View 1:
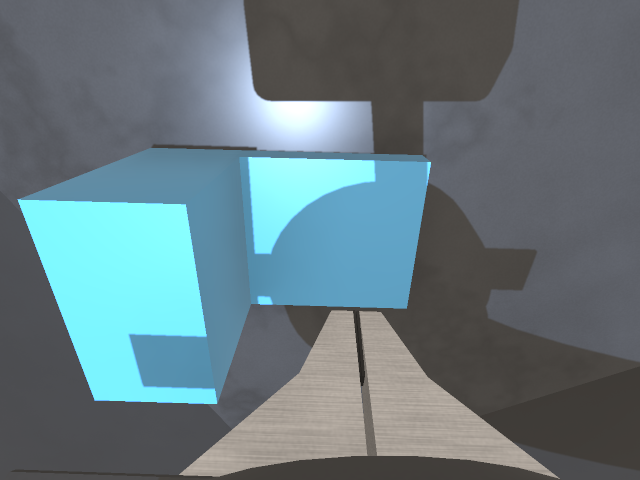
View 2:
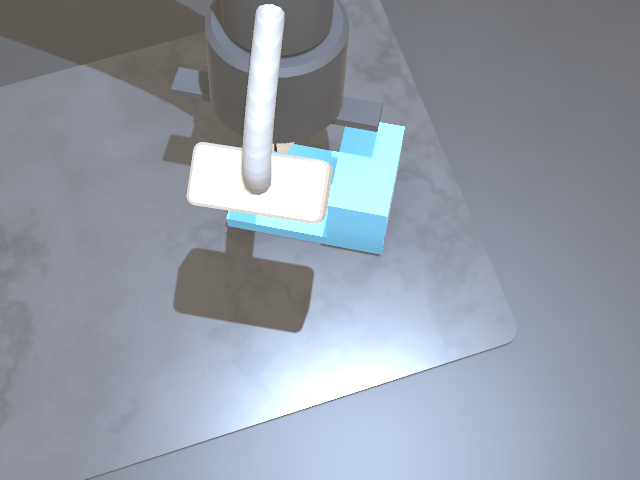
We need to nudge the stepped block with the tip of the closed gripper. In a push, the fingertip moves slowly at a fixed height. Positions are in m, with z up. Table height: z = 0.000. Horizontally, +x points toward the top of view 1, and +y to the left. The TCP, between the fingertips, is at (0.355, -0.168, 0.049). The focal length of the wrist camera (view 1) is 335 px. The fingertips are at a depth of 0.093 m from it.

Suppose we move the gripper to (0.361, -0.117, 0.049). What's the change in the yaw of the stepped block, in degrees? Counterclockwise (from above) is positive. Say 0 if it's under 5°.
0

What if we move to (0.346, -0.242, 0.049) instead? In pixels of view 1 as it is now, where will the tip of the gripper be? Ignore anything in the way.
(613, 343)

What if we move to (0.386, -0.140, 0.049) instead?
(241, 210)

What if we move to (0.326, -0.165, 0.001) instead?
(335, 297)
